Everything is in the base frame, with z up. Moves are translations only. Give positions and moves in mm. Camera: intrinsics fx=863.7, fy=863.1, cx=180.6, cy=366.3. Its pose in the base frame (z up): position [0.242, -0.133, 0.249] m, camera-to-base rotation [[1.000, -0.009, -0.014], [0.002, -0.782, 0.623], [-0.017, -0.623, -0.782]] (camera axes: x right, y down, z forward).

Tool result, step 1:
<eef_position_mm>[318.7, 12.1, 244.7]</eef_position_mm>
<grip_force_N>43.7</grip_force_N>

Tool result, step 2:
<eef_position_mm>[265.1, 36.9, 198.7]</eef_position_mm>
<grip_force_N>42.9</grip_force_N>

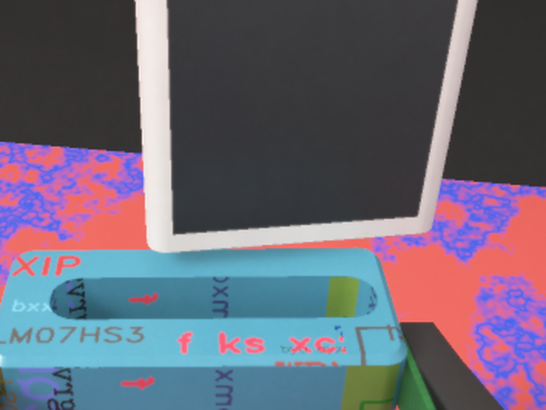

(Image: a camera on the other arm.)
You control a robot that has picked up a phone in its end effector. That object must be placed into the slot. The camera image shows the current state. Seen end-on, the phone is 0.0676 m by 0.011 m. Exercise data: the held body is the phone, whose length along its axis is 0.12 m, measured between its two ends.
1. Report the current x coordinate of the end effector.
265.1 mm
